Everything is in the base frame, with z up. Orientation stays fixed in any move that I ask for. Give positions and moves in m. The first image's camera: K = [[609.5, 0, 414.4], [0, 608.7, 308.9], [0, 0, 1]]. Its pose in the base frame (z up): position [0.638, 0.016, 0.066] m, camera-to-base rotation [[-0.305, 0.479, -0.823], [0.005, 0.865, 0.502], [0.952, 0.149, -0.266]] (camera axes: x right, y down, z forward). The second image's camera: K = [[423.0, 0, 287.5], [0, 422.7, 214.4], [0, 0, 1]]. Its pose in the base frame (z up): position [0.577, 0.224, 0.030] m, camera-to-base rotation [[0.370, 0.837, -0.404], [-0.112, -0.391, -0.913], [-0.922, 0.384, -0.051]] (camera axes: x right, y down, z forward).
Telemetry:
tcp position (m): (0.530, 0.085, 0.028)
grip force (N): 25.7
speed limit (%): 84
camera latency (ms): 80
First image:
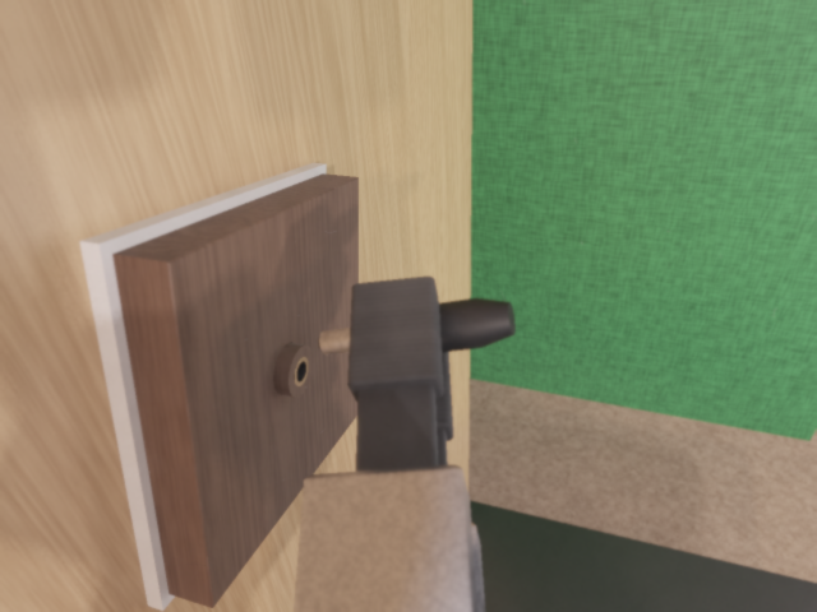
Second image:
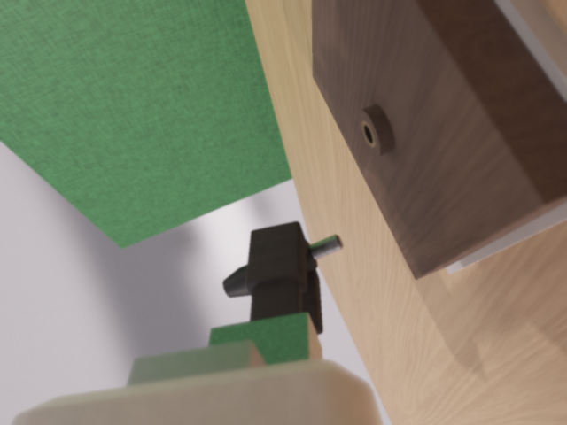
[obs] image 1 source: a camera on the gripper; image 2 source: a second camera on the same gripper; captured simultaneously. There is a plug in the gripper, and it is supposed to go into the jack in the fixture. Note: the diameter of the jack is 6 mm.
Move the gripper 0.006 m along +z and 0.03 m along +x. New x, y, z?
(0.560, 0.085, 0.034)

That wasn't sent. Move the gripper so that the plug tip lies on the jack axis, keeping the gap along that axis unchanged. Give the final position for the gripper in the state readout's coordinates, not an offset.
(0.511, 0.110, 0.028)
